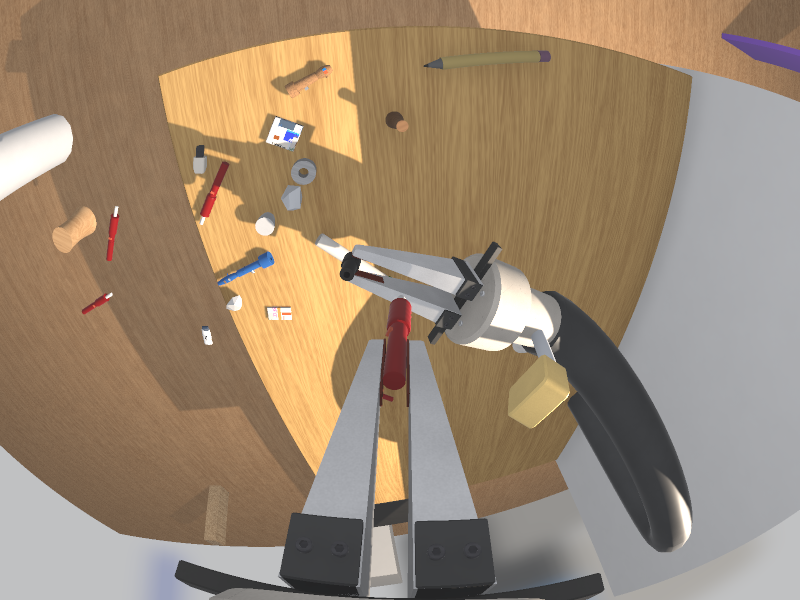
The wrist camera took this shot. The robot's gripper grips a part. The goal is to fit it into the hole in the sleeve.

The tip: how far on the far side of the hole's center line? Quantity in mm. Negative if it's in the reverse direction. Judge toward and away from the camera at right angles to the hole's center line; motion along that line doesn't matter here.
-14.7

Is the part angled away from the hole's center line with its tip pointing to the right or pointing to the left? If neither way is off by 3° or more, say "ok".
ok

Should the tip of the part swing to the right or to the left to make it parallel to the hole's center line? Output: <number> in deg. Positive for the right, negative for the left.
-2

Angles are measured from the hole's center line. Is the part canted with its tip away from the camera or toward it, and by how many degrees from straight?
Tip away from the camera, 8°

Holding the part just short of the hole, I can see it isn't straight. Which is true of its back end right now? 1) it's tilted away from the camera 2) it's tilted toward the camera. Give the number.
2

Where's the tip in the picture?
(401, 298)

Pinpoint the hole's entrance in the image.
(346, 274)

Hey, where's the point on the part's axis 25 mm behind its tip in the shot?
(399, 317)

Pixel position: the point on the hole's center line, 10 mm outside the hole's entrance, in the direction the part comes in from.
(344, 281)

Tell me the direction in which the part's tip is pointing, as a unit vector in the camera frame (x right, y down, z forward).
[0.04, -0.40, 0.92]

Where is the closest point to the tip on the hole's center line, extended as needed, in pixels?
(335, 305)

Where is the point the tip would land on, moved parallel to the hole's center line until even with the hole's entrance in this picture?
(403, 268)
